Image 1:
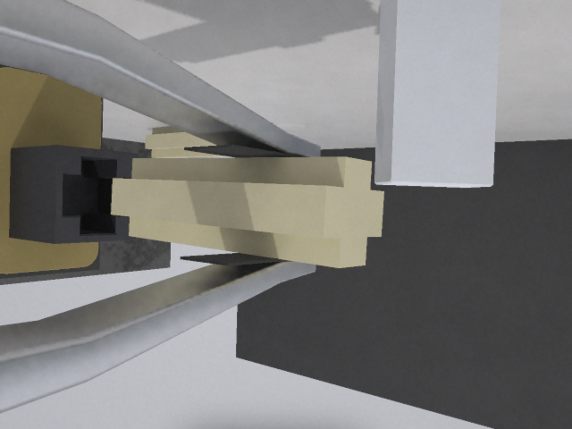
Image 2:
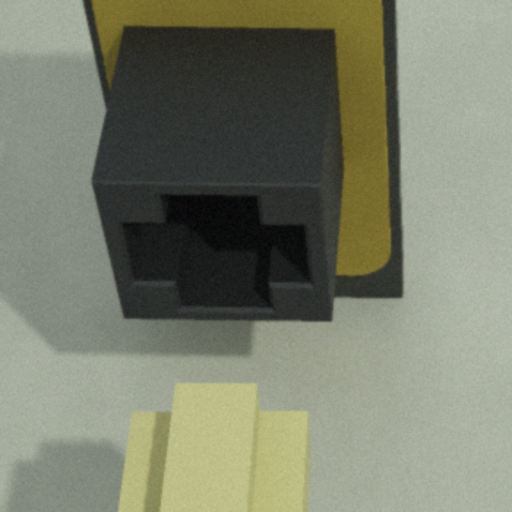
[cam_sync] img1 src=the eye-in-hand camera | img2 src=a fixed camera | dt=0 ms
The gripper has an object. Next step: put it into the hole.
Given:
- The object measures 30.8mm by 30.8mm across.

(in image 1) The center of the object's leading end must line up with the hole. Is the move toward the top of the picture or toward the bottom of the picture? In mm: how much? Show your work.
Leading end at (145, 197), hole at (100, 195)
Gap along the axis ≈ 40.8 mm
Pushed straight in, it lands at (89, 196)
Its miss has a component of 0.6 px toward the bottom of the picture
Scale that way ≈ 2.19 px/mm
Offset = 0.6 / 2.19 = 0.3 mm
=> up, 0.3 mm

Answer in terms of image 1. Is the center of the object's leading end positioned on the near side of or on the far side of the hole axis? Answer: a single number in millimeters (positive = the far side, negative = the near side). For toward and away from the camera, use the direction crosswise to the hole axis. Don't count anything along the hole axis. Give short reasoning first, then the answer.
Image 1: leading end at (145, 197), hole at (100, 195)
Image 2: leading end at (223, 433), hole at (217, 256)
Let g be the gap along the axis, d the offset away from image 1's camera, and s the offset downward in image 1
s ≈ 0.3 mm
In image 1 it looks 17.4 mm out along the axis: 0.54 g + 0.84 d = 17.4
In image 2 it looks 31.3 mm out along the axis: 0.79 g + 0.11 d - 0.61 s = 31.3
Solving: g = 40.6 mm, d = -5.4 mm
=> -5.4

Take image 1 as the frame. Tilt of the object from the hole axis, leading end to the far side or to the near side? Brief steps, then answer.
Leading end at (145, 197)
50 mm back along its center line: (232, 204)
If it were straight, that would be at (235, 200)
The difference has a component of 2.9 px to the near side
At about 2.0 px/mm, that's 2.9 / 2.0 = 1.4 mm
Its tail end leans asin(1.4 / 50) = 2° that way, so its leading end points to the far side
=> far side

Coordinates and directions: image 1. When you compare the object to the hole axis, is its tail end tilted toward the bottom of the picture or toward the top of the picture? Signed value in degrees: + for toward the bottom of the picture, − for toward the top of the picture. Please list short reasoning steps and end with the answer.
Leading end at (145, 197)
50 mm back along its center line: (232, 204)
If it were straight, that would be at (235, 200)
The difference has a component of 3.4 px toward the bottom of the picture
At about 2.88 px/mm, that's 3.4 / 2.88 = 1.2 mm
Its tail end leans asin(1.2 / 50) = 1° that way, so its leading end points toward the top of the picture
=> +1

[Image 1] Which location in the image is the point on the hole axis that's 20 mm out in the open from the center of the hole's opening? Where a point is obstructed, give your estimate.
(126, 196)

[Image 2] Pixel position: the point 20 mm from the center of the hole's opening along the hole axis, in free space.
(205, 339)

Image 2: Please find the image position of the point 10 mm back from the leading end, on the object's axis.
(218, 481)

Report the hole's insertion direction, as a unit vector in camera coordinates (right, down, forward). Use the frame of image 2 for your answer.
[0.01, -0.74, 0.67]

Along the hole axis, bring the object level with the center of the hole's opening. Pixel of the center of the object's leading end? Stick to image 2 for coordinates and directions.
(245, 255)

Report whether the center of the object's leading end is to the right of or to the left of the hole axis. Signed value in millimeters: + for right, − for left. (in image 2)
+5.4

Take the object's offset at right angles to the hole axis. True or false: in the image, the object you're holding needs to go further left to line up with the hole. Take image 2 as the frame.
True
